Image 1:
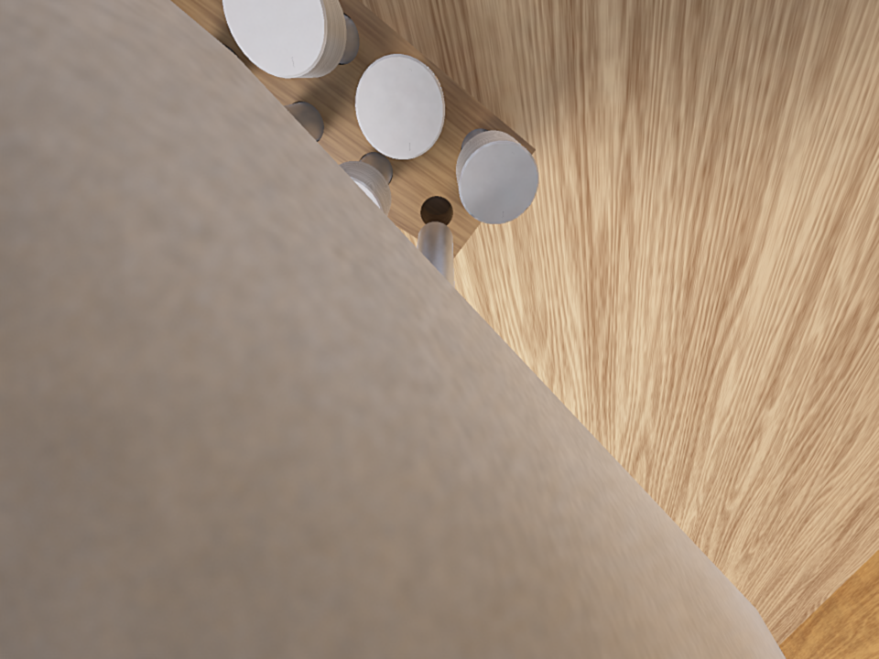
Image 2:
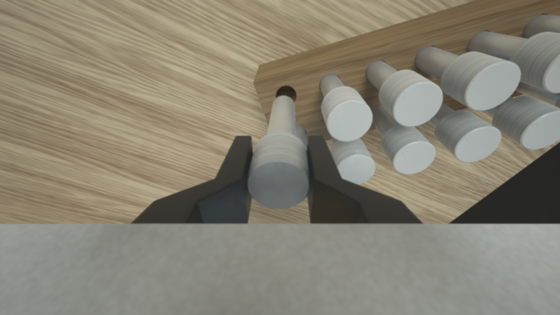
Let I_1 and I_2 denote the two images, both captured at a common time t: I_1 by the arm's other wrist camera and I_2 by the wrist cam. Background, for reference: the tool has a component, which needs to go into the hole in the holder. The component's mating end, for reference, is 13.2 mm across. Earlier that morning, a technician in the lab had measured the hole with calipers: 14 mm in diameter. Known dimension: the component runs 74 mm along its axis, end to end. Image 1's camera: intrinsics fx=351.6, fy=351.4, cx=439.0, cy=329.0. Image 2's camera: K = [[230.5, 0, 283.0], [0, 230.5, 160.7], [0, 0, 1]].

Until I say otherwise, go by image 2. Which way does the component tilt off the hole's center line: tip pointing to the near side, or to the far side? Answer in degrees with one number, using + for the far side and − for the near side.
2.3
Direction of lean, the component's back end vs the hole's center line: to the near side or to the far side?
Near side
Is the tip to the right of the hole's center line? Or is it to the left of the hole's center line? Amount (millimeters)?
1.7 mm left
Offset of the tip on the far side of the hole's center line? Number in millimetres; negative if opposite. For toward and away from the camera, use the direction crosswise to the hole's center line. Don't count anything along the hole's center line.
-2.0
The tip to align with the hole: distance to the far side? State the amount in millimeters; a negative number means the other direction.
2.0
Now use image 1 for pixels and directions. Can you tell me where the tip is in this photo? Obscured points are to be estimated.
x=435, y=237
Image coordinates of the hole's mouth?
x=436, y=212
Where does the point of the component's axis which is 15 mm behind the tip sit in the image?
x=434, y=255
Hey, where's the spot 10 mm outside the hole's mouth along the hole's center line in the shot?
x=436, y=220
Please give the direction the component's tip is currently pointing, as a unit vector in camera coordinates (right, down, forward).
[0.01, -0.62, 0.78]
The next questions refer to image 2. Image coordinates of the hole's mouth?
x=286, y=96
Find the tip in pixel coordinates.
x=283, y=106
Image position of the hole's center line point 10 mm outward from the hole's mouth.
x=286, y=101
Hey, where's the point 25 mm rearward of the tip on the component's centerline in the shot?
x=282, y=123
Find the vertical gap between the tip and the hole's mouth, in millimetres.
21.5
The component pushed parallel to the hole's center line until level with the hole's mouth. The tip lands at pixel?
x=283, y=93
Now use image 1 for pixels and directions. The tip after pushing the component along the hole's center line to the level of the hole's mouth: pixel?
x=435, y=218
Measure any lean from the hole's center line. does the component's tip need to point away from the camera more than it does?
yes
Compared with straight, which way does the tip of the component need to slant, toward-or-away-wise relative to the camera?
Away from the camera
